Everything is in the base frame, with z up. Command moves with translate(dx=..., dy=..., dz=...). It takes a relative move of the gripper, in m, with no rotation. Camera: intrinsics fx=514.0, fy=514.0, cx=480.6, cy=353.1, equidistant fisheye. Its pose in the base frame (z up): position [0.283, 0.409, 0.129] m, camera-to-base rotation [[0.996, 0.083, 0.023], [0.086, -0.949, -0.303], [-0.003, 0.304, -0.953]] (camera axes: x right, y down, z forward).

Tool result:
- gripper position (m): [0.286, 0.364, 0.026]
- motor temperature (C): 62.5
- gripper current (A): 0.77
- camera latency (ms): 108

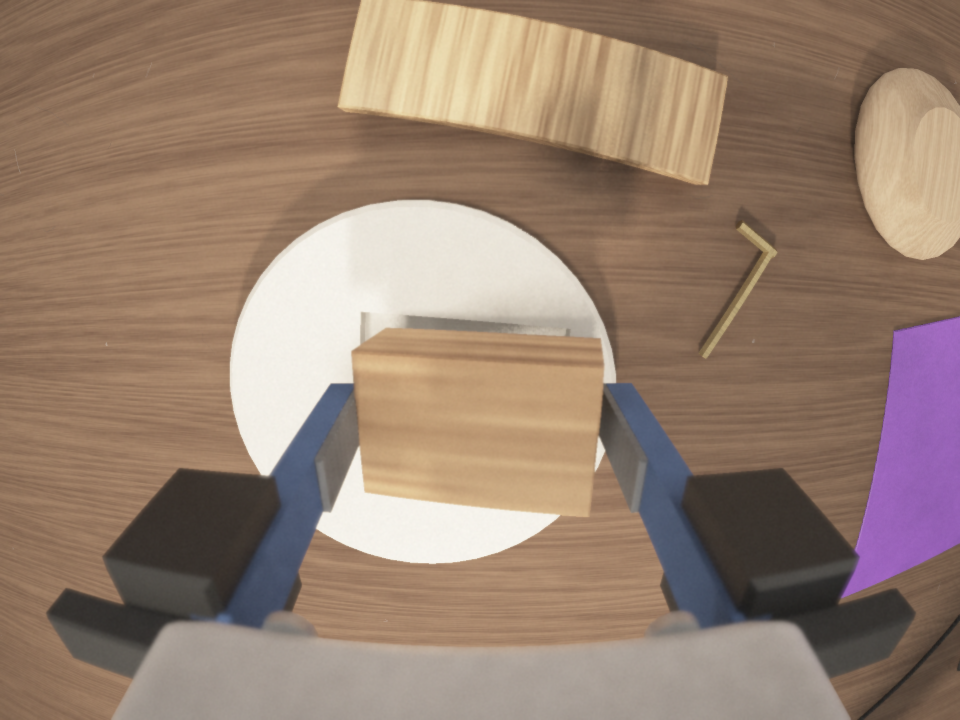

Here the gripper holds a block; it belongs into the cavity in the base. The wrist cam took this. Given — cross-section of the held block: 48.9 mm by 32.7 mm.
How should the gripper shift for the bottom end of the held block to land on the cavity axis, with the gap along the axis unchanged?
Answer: translate(dx=-0.007, dy=-0.002, dz=0.000)
